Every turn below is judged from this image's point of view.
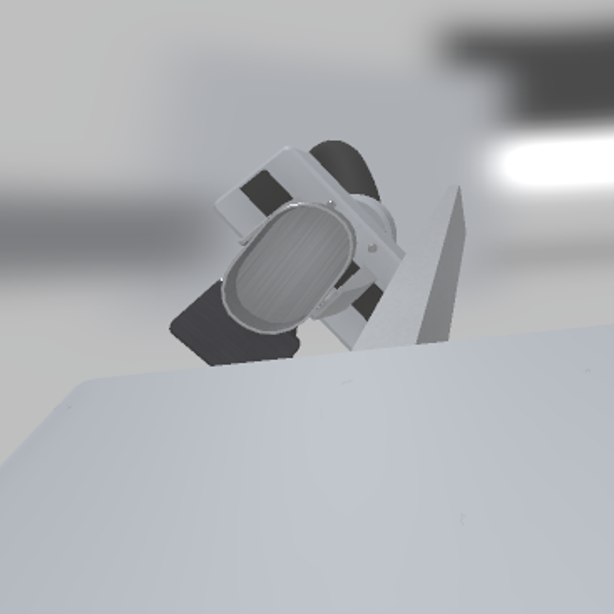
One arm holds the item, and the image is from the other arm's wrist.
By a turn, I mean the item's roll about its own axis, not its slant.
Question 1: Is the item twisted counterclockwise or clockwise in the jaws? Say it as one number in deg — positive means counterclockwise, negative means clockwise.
12
